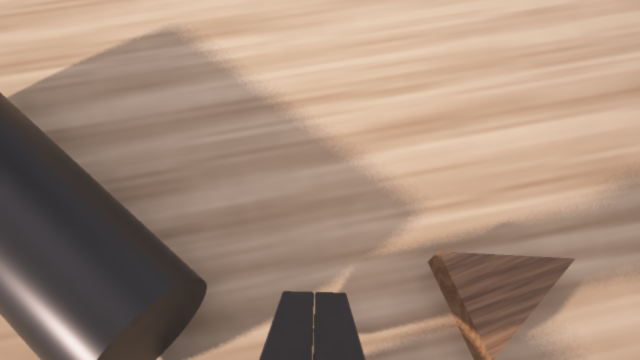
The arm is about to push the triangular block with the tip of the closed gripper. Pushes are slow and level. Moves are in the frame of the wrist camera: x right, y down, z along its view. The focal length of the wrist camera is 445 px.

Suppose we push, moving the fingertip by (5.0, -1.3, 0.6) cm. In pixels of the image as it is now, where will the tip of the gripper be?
(477, 272)

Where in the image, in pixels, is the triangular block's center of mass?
(493, 292)

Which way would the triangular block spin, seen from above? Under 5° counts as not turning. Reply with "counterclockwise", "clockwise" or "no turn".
clockwise
